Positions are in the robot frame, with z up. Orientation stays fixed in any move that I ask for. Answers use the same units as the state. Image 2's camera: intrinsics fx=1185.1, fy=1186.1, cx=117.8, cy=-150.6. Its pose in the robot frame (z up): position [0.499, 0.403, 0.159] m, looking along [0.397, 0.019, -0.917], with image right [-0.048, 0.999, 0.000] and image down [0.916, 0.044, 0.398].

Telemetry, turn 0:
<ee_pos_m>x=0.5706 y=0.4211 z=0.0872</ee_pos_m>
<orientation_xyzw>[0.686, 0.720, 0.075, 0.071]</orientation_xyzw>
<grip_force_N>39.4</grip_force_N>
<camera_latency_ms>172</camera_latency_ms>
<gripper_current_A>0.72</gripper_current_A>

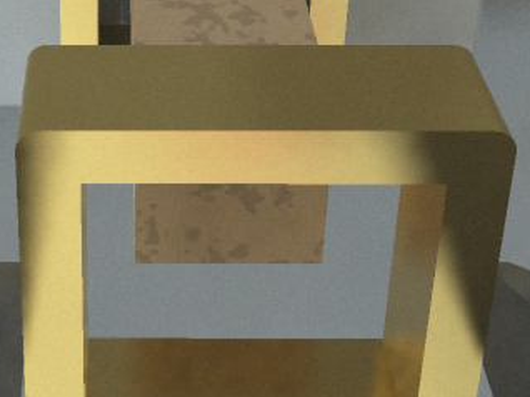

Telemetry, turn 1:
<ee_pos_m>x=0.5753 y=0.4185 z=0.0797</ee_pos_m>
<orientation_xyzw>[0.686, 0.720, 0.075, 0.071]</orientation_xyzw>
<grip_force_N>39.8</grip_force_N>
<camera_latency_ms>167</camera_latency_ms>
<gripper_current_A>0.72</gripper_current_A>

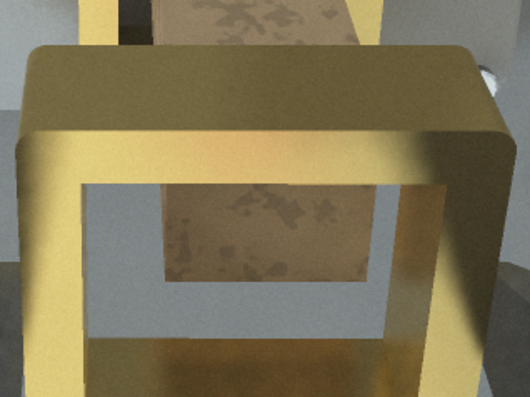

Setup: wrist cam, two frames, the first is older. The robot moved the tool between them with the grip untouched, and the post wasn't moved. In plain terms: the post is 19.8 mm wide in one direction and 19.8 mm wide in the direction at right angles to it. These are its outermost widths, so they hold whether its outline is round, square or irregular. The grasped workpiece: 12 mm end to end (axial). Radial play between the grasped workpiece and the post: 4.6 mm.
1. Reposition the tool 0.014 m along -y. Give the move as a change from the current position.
x=0.0000 y=-0.0140 z=0.0000

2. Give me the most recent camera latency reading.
167 ms

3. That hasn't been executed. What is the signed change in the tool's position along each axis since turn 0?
x=0.0047 y=-0.0026 z=-0.0075
